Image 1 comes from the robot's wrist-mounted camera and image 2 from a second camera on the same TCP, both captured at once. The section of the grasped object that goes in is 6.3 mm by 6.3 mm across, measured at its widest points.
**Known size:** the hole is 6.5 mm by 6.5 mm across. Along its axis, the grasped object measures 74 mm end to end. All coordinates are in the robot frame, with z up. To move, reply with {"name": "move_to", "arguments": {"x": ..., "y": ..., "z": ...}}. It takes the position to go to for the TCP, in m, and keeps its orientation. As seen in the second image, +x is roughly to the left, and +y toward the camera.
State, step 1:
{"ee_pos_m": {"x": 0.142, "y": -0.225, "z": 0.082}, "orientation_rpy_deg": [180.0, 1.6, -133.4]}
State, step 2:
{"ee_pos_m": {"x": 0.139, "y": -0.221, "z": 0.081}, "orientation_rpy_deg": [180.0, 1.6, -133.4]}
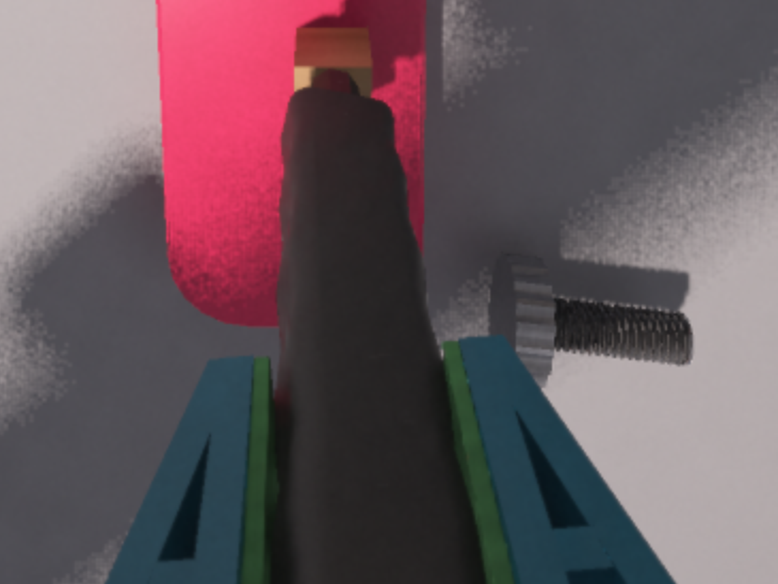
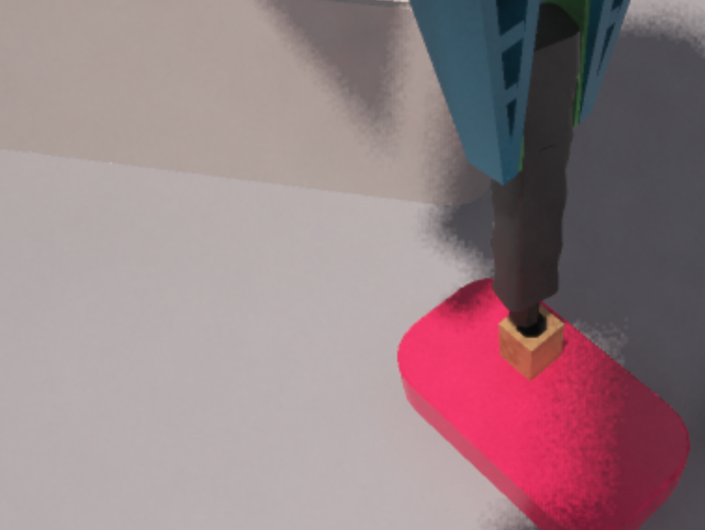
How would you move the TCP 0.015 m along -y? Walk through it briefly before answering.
Now at {"x": 0.139, "y": -0.221, "z": 0.081}
Move by {"x": 0.000, "y": -0.015, "z": 0.000}
x: 0.139 + 0.000 = 0.139
y: -0.221 - 0.015 = -0.236
z: 0.081 + 0.000 = 0.081
=> {"name": "move_to", "arguments": {"x": 0.139, "y": -0.236, "z": 0.081}}

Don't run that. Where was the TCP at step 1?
{"x": 0.142, "y": -0.225, "z": 0.082}

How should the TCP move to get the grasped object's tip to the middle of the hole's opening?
{"name": "move_to", "arguments": {"x": 0.137, "y": -0.219, "z": 0.081}}
